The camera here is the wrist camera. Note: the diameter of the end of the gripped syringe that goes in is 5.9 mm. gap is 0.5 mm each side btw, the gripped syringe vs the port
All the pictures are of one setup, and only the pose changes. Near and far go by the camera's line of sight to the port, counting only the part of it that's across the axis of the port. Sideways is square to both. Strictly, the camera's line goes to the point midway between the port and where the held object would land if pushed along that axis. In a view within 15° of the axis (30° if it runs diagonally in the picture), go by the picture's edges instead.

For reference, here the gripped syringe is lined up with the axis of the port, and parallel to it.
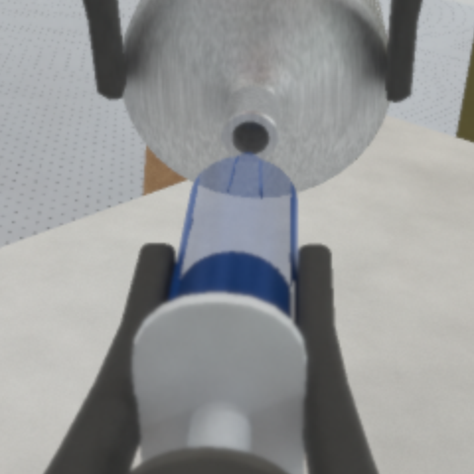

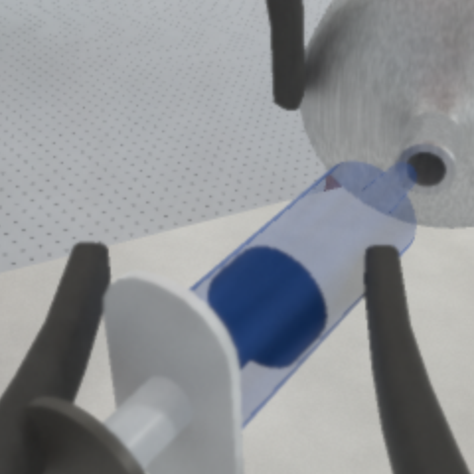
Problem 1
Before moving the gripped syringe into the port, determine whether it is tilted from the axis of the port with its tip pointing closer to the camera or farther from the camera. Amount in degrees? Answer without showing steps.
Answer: 4 deg closer
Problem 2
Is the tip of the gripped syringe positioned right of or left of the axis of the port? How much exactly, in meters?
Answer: 0.0033 m left
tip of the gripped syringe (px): (404, 174)
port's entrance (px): (425, 169)
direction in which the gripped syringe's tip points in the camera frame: [0.55, -0.41, 0.73]

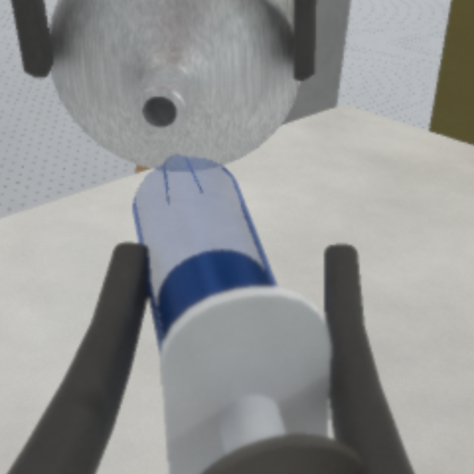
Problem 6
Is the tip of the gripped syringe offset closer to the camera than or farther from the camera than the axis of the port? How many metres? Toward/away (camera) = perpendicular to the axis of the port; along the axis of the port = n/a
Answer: 0.0042 m closer
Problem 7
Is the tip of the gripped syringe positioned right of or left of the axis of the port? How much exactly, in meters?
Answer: 0.0056 m right
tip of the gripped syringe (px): (176, 166)
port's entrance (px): (159, 111)
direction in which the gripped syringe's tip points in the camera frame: [-0.25, -0.45, 0.86]

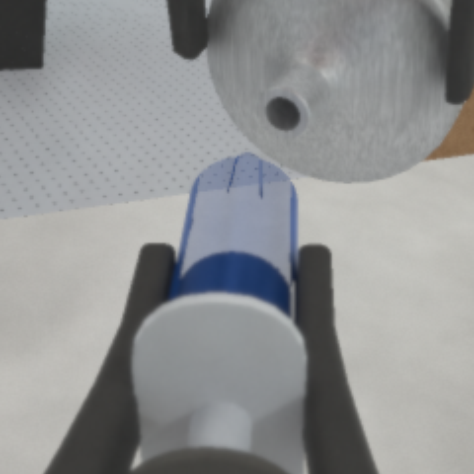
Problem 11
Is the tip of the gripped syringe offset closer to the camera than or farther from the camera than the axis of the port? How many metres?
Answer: 0.0034 m farther
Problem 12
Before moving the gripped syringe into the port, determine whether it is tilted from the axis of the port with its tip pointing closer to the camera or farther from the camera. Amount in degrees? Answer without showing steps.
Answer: 13 deg farther
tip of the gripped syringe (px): (247, 164)
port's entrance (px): (282, 114)
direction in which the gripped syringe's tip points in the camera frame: [0.00, -0.46, 0.89]

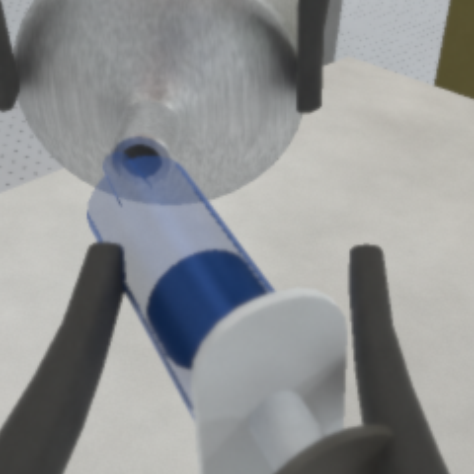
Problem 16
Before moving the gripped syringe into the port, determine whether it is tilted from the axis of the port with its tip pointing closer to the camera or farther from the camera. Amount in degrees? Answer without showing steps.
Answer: 10 deg farther
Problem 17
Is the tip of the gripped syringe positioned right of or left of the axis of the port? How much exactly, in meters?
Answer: 0.0040 m left
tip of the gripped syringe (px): (115, 163)
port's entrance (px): (141, 161)
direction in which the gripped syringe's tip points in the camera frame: [-0.46, -0.46, 0.76]

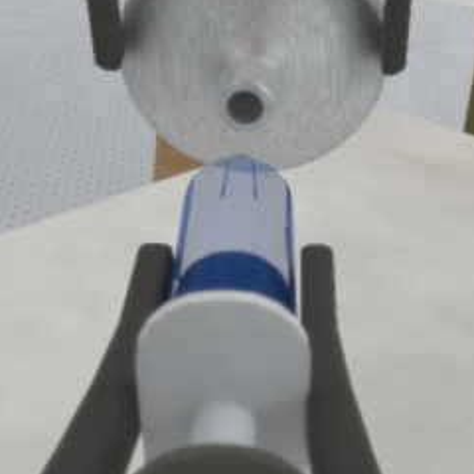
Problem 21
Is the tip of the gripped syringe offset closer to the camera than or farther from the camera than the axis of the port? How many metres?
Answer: 0.0045 m farther
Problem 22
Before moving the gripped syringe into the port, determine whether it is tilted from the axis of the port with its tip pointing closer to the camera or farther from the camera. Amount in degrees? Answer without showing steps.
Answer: 1 deg farther
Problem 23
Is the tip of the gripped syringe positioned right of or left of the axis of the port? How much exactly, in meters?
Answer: 0.0008 m right
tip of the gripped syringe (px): (241, 165)
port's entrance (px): (244, 107)
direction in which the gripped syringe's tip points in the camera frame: [-0.02, -0.45, 0.89]

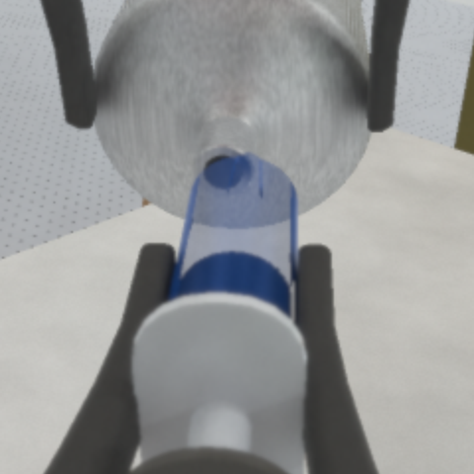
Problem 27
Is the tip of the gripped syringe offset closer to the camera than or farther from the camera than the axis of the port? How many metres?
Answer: 0.0024 m closer
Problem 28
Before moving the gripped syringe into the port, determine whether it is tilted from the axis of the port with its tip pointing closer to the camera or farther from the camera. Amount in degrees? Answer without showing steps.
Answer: 0 deg
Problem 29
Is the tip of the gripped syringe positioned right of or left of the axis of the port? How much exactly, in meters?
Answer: 0.0041 m right
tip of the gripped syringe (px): (247, 164)
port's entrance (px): (223, 172)
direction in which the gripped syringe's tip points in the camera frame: [0.00, -0.46, 0.89]

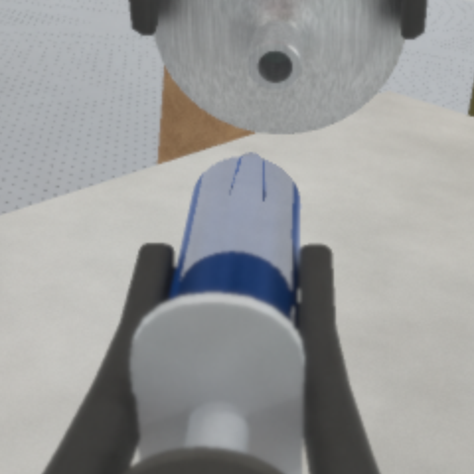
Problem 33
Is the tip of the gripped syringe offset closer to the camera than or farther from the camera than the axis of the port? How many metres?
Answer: 0.0066 m farther
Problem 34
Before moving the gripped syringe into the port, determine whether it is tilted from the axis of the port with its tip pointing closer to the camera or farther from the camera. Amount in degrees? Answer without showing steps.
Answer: 0 deg
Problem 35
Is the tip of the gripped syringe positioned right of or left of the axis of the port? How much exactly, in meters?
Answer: 0.0025 m left
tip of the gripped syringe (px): (251, 164)
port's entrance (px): (275, 67)
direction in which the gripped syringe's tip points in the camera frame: [0.02, -0.46, 0.89]
